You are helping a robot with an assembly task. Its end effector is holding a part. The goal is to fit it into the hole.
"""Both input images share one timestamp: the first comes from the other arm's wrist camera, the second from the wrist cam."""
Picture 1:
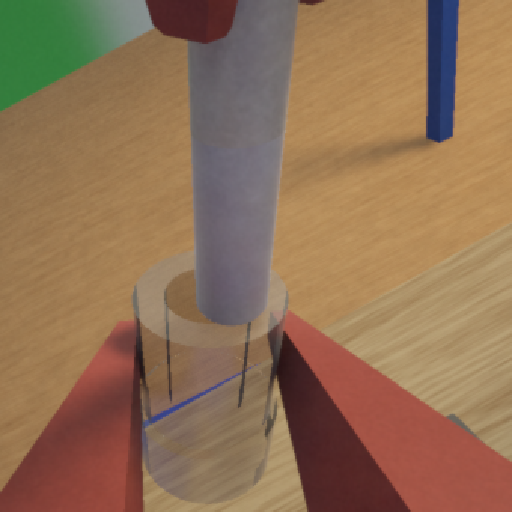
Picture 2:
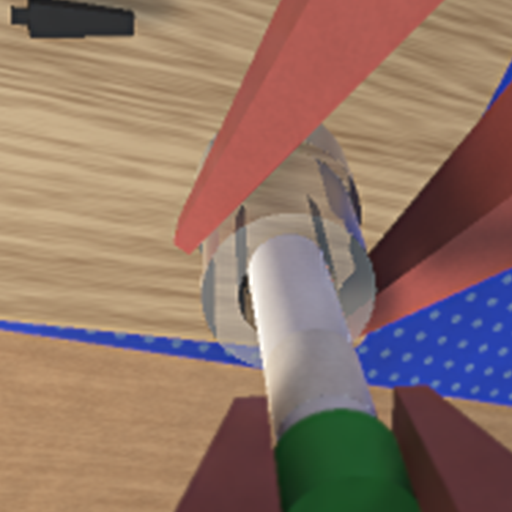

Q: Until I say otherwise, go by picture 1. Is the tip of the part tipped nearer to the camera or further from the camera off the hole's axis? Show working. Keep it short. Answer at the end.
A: If it were straight, the part would be seen about 50° from end-on
It's seen about 49° from end-on
Its rear end leans 50 - 49 = 1° nearer to the camera, so its tip points further from the camera
Answer: Further
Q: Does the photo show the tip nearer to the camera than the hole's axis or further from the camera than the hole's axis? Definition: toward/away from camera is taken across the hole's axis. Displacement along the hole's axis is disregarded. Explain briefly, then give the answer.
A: Picture 1: tip at (231,304), hole at (208,293)
Picture 2: tip at (286,268), hole at (288,296)
Let g be the gap along the axis, d the offset away from picture 1's camera, and s the offset to the right in picture 1
s ≈ 3.8 mm
In picture 1 it looks -1.6 mm out along the axis: 0.78 g + 0.62 d - 0.02 s = -1.6
In picture 2 it looks 0.3 mm across the axis (right is positive): -0.82 d - 0.57 s = 0.3
Solving: g = 0.4 mm, d = -3.0 mm
Answer: Nearer
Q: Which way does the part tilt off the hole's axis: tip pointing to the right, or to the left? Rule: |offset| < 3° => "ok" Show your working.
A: Tip at (231,304)
30 mm back along its center line: (237,116)
If it were straight, that would be at (244,112)
The difference has a component of 7.2 px to the left
At about 8.4 px/mm, that's 7.2 / 8.4 = 0.9 mm
Its rear end leans asin(0.9 / 30) = 2° that way, so its tip points to the right
Answer: ok
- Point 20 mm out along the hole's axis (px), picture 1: (212,182)
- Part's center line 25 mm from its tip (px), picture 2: (307,354)
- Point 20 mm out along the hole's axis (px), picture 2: (298,365)
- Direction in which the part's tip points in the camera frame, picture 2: [-0.06, -0.59, 0.80]
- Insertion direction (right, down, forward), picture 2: [-0.02, -0.59, 0.80]
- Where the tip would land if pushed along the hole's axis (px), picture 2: (286,267)
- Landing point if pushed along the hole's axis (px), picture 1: (231,305)
